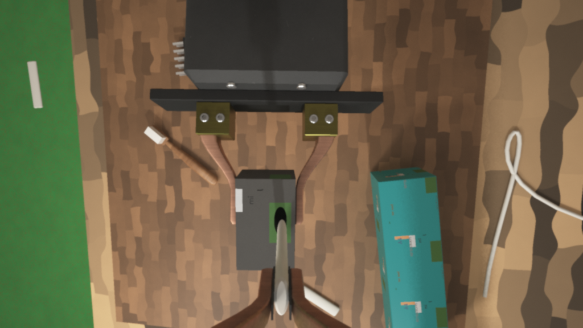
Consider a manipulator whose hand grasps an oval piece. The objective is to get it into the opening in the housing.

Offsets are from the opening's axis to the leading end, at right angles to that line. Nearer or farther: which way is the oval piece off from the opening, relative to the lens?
Farther
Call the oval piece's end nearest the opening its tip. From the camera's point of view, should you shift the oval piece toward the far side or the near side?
The near side
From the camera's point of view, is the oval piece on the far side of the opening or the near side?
The far side
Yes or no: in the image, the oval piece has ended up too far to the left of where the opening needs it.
No
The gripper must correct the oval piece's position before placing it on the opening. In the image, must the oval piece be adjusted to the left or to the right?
To the left
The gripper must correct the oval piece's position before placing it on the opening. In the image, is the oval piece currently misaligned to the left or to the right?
To the right
